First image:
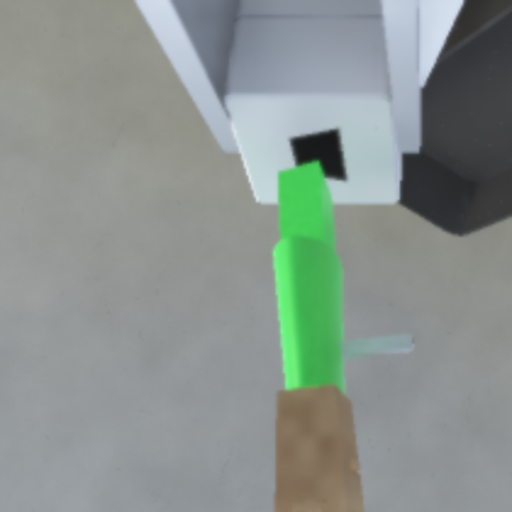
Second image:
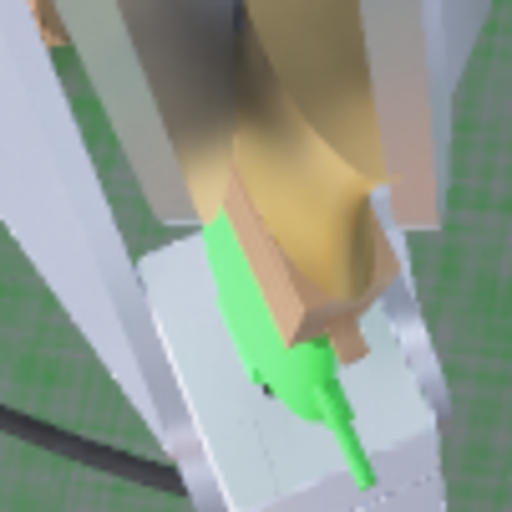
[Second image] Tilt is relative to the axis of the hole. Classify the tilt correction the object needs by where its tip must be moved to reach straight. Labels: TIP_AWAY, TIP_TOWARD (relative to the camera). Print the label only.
TIP_TOWARD
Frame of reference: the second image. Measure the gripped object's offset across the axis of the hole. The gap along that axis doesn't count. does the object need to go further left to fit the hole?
no
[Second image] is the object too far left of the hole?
yes
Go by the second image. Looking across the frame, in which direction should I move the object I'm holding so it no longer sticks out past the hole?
To the right.
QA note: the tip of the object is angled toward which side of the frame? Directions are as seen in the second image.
Left
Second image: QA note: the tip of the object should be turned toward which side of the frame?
Right
